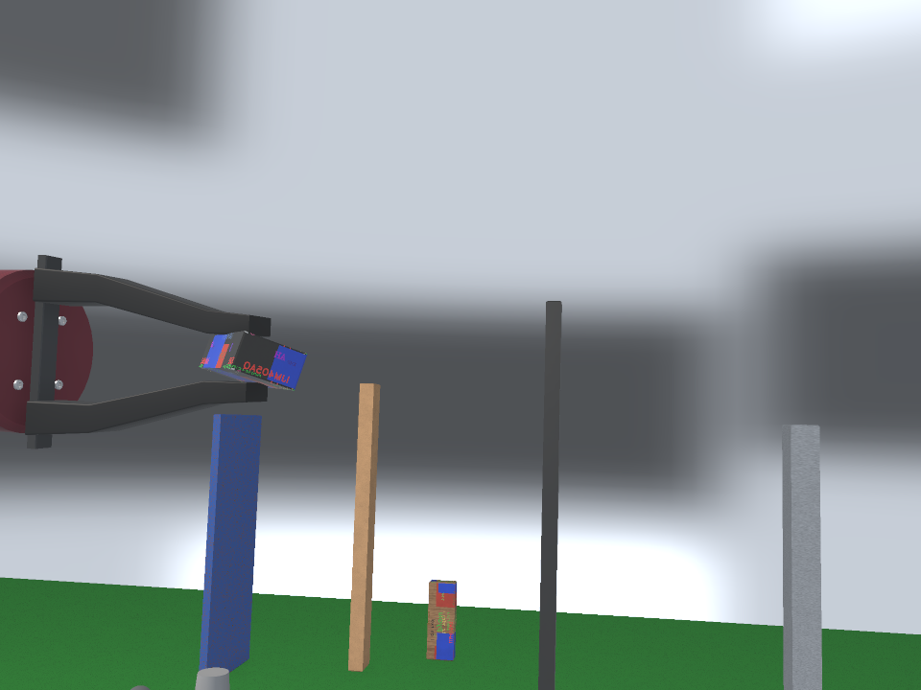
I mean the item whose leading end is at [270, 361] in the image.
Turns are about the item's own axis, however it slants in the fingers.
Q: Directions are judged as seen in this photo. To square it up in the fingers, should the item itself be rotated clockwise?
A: No
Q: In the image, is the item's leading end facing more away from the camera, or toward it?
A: Toward
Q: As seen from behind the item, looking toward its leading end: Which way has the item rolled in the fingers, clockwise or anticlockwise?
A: Anticlockwise
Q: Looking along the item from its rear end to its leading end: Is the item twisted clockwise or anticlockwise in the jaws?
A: Anticlockwise
